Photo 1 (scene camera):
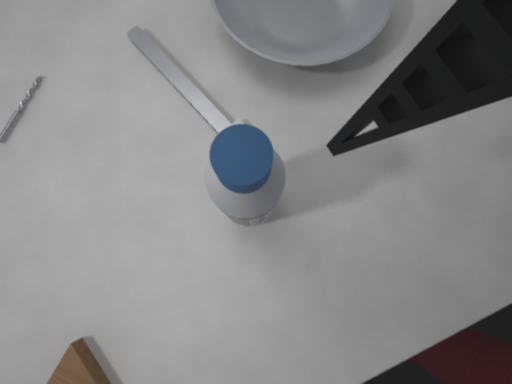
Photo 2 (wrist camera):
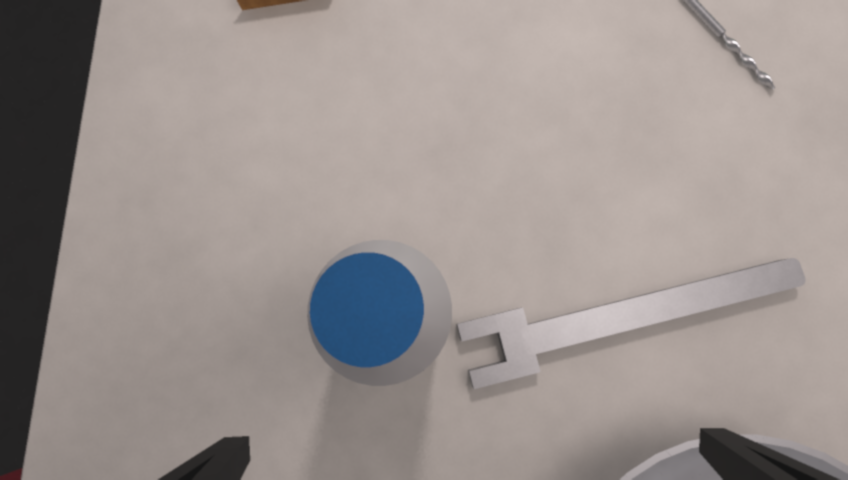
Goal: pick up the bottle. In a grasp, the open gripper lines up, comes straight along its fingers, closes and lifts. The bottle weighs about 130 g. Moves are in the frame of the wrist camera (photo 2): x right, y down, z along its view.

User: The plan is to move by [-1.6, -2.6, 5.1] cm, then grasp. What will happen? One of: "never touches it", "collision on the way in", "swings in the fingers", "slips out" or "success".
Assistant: success
